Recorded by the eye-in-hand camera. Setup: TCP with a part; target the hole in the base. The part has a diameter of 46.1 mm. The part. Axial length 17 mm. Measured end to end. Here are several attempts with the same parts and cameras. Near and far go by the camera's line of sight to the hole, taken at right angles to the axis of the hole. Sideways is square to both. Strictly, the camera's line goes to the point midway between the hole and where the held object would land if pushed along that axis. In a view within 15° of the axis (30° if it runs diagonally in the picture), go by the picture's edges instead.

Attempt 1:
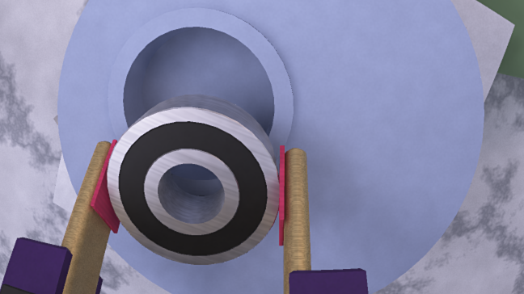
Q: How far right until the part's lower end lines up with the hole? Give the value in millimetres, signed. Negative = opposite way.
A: -1
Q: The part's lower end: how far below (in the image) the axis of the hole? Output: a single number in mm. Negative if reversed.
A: 19
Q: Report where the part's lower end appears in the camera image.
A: (199, 170)
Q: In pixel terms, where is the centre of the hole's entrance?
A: (195, 106)
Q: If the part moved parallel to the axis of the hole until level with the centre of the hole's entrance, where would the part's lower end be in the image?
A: (201, 165)
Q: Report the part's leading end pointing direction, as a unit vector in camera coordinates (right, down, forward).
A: [-0.08, -0.16, 0.98]

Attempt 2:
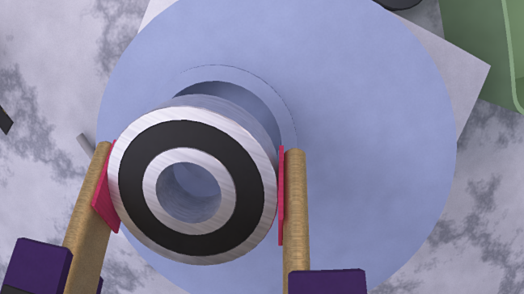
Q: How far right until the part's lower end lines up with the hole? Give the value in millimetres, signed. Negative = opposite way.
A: 0
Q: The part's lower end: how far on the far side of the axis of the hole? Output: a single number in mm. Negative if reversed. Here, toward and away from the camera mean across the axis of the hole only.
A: 0
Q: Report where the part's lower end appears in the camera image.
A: (201, 170)
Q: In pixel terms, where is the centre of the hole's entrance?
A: (216, 145)
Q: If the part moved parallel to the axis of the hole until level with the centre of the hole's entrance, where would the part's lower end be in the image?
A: (215, 145)
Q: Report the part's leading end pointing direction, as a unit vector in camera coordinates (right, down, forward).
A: [0.00, -0.14, 0.99]

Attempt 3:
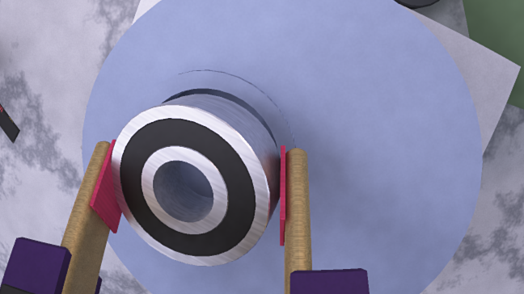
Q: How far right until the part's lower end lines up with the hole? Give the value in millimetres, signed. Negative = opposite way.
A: -3
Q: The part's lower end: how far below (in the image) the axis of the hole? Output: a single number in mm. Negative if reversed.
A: 0
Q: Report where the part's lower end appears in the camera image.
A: (206, 170)
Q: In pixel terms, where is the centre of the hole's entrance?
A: (206, 160)
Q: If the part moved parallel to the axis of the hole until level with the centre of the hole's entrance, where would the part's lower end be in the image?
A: (214, 160)
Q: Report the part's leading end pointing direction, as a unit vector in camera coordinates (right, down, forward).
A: [0.19, -0.12, 0.97]

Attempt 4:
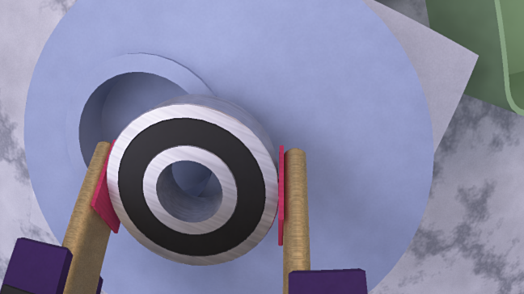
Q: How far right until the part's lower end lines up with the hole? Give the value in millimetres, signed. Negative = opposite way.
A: -19
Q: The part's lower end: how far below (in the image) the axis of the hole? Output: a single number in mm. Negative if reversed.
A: 6
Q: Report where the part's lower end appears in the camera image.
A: (200, 170)
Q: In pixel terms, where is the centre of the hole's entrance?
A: (142, 146)
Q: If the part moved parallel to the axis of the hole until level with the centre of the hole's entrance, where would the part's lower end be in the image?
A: (202, 166)
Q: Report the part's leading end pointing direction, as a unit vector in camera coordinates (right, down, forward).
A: [-0.03, -0.11, 0.99]

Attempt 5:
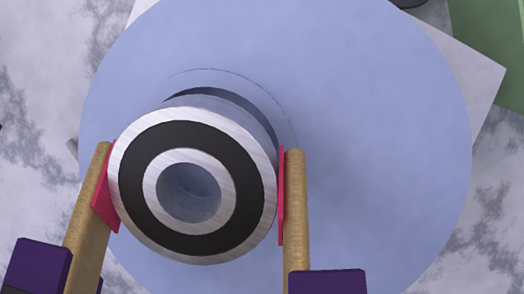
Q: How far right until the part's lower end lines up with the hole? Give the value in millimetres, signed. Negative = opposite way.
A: 0
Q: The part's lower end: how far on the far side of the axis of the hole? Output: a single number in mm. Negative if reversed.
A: 0
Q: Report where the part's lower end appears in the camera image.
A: (201, 170)
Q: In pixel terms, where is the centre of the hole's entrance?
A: (208, 158)
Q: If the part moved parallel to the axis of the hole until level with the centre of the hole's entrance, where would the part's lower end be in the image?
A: (208, 158)
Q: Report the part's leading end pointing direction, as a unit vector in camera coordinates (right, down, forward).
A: [0.00, -0.14, 0.99]

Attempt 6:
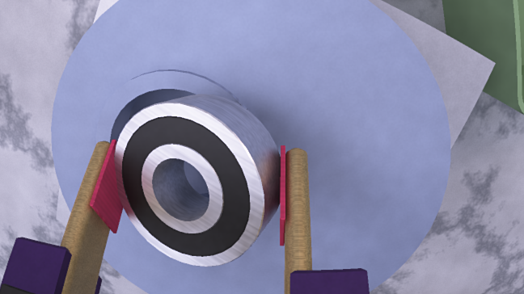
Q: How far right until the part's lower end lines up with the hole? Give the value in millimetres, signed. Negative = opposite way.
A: -11
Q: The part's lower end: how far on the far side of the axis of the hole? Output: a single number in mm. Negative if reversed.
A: -7
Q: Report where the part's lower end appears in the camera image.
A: (209, 171)
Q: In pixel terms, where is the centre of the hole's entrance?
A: (175, 158)
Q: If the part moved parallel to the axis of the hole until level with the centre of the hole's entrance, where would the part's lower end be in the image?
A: (213, 158)
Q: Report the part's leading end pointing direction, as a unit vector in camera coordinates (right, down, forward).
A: [0.29, -0.09, 0.95]

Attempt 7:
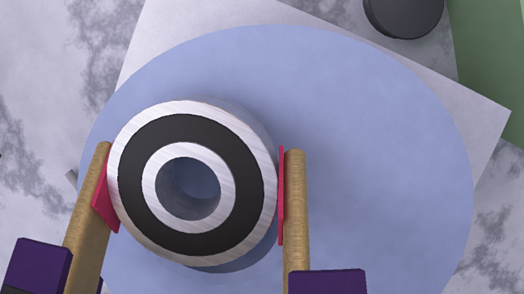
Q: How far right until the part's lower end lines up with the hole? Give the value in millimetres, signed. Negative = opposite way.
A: 8
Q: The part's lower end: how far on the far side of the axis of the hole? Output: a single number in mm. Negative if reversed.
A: -16
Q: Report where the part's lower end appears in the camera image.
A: (201, 171)
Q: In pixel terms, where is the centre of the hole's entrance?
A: (208, 217)
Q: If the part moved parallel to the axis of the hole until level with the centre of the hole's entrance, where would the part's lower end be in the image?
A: (204, 165)
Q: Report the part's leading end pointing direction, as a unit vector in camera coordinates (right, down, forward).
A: [0.01, -0.05, 1.00]

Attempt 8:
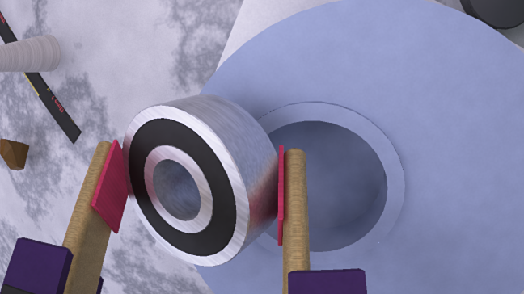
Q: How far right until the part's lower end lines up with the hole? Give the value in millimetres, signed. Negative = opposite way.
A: 29
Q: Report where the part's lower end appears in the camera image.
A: (214, 171)
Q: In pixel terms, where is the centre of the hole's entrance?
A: (313, 191)
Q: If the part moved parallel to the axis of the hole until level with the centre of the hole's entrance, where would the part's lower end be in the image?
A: (228, 157)
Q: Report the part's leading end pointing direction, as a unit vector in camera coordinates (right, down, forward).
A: [0.47, -0.13, 0.87]
